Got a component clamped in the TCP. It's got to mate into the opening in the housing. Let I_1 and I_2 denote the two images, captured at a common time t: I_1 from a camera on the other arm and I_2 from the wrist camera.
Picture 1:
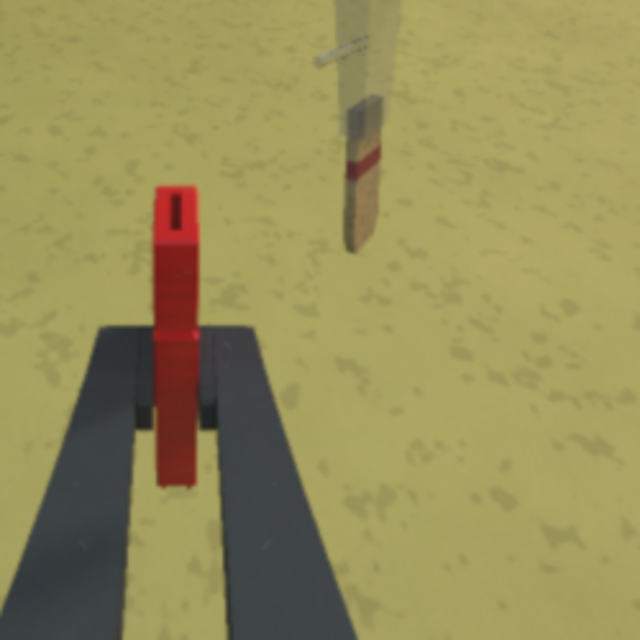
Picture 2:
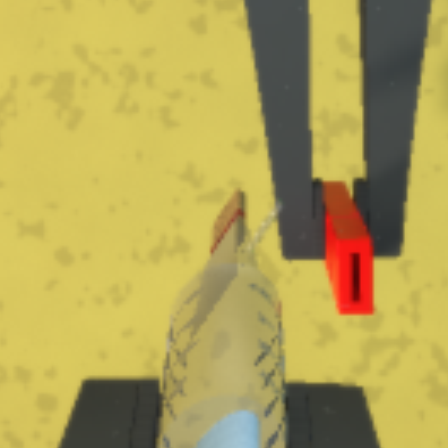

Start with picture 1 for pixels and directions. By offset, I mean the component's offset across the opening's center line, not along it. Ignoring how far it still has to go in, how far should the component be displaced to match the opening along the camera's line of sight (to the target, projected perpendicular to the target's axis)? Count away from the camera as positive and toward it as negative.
+11 mm
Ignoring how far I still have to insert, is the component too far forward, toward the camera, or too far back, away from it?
It's too far forward.
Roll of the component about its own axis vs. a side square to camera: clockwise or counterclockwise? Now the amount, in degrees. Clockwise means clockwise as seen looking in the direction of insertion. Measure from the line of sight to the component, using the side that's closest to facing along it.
19° clockwise
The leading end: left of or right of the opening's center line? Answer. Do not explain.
Right
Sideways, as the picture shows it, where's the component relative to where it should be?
Too far right
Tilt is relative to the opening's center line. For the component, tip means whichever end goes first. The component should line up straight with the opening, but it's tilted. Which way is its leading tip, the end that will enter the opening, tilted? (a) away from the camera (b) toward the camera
b
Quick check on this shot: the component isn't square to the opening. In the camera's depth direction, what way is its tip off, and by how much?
Toward the camera, 12°
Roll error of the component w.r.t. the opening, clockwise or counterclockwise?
Clockwise
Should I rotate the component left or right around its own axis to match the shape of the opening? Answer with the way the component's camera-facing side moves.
Right
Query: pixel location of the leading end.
(360, 242)
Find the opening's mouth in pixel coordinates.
(176, 211)
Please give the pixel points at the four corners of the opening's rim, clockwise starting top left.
(170, 193), (181, 193), (181, 230), (169, 230)
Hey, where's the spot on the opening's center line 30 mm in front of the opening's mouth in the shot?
(175, 6)
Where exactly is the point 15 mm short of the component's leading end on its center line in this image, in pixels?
(365, 117)
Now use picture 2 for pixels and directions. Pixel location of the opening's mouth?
(355, 277)
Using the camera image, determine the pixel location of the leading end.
(229, 204)
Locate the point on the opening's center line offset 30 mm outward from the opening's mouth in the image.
(380, 347)
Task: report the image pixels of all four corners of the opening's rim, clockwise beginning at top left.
(350, 253), (359, 252), (360, 301), (351, 302)
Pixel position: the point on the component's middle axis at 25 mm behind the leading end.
(226, 286)
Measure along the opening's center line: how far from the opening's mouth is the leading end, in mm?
6 mm
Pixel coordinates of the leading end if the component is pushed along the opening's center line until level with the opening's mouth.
(229, 196)
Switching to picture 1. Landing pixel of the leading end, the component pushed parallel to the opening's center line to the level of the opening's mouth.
(355, 284)
